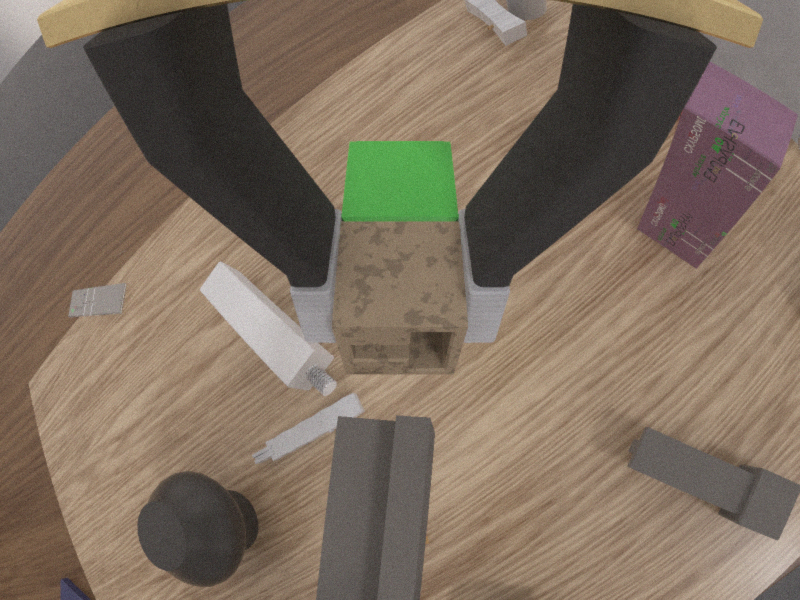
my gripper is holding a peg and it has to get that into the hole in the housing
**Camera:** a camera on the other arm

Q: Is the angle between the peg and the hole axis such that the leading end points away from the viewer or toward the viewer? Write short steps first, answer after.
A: If it were straight, the peg would be seen about 76° from end-on
It's seen about 81° from end-on
Its back end leans 81 - 76 = 5° away from the viewer, so its leading end points toward the viewer
So: Toward
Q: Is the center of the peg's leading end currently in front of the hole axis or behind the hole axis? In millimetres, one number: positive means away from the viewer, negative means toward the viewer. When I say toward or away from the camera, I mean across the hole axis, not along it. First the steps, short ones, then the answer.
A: Leading end at (386, 422), hole at (399, 353)
Gap along the axis ≈ 15.8 mm
Pushed straight in, it lands at (387, 350)
Its miss has a component of 3.5 px toward the viewer
Scale that way ≈ 1.82 px/mm
Offset = 3.5 / 1.82 = 1.9 mm
So: -1.9
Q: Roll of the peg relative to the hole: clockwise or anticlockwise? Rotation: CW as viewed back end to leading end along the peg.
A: Anticlockwise
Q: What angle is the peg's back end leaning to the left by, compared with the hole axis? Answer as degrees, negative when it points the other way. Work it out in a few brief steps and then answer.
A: Leading end at (386, 422)
30 mm back along its center line: (370, 571)
If it were straight, that would be at (385, 573)
The difference has a component of 15.1 px to the left
At about 5.34 px/mm, that's 15.1 / 5.34 = 2.8 mm
Its back end leans asin(2.8 / 30) = 5° that way, so its leading end points to the right
So: 5
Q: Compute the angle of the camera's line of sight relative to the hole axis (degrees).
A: 67°
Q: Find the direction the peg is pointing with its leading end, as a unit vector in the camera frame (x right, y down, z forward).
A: [0.10, -0.90, 0.42]
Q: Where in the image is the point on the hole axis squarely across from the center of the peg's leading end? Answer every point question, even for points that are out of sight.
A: (399, 425)
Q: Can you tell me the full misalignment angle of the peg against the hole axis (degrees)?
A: 7°
